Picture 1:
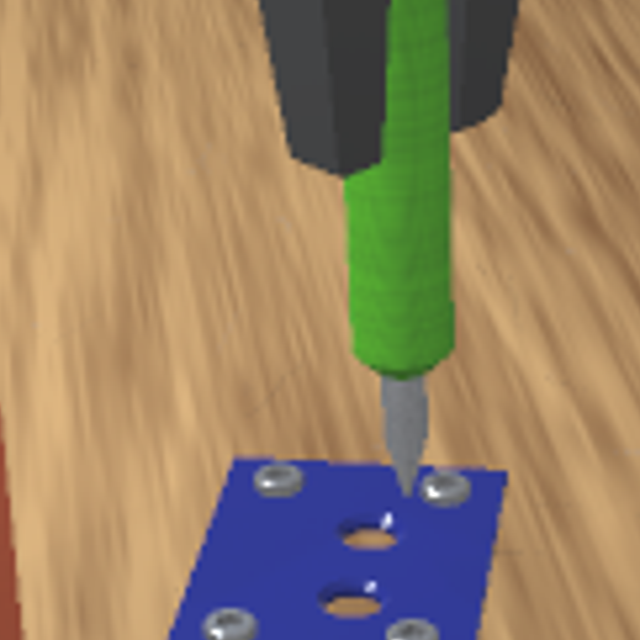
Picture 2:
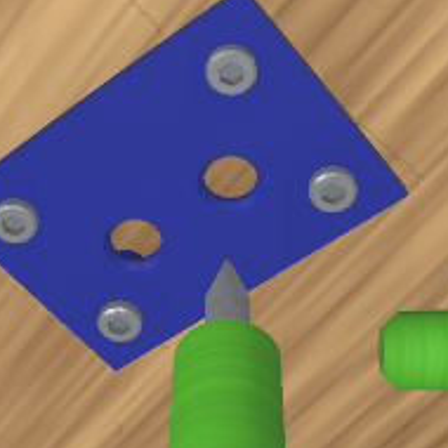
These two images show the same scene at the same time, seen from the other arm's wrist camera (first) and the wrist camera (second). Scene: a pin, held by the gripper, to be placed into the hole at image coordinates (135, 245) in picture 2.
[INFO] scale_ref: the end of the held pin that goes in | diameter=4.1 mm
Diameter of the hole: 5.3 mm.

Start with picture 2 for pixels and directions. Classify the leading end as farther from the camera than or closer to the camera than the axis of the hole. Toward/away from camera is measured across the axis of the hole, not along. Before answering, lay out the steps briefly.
Picture 2: leading end at x=227, y=262, hole at x=135, y=245
Picture 1: leading end at x=407, y=495, hole at x=352, y=597
Let g be the gap along the axis, d the offset away from picture 2's camera, and s the offset to the right in picture 2
s ≈ 9.3 mm
In picture 2 it looks 0.7 mm out along the axis: 0.58 g + 0.81 d - 0.06 s = 0.7
In picture 1 it looks 9.4 mm out along the axis: 0.85 g - 0.4 d + 0.34 s = 9.4
Solving: g = 6.0 mm, d = -2.8 mm
Answer: Closer

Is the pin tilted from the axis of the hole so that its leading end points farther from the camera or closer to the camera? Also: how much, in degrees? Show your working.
If it were straight, the pin would be seen about 36° from end-on
It's seen about 34° from end-on
Its back end leans 36 - 34 = 2° closer to the camera, so its leading end points farther from the camera
Answer: 2 degrees farther

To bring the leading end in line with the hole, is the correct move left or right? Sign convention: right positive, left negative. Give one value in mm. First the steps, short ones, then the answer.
Leading end at x=227, y=262, hole at x=135, y=245
Gap along the axis ≈ 6.0 mm
Pushed straight in, it lands at x=227, y=227
Its miss has a component of 91.3 px right
Scale that way ≈ 9.84 px/mm
Offset = 91.3 / 9.84 = 9.3 mm
Answer: -9.3

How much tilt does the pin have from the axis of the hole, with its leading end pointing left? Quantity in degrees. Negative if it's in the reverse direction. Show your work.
Leading end at x=227, y=262
20 mm back along its center line: x=227, y=399
If it were straight, that would be at x=228, y=405
The difference has a component of 1.5 px left
At about 12.06 px/mm, that's 1.5 / 12.06 = 0.1 mm
Its back end leans asin(0.1 / 20) = 0° that way
Answer: 0

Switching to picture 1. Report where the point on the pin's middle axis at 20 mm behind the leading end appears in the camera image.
x=401, y=296

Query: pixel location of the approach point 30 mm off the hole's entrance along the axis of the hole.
x=347, y=297

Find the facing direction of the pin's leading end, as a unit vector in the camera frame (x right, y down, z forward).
[0.06, 0.84, 0.54]

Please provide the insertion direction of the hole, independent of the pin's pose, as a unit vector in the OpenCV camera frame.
[0.04, 0.83, 0.56]

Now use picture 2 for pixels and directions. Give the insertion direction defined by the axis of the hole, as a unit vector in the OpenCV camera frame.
[0.00, -0.61, 0.79]

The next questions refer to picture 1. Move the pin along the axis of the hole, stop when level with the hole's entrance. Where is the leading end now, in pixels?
x=407, y=551
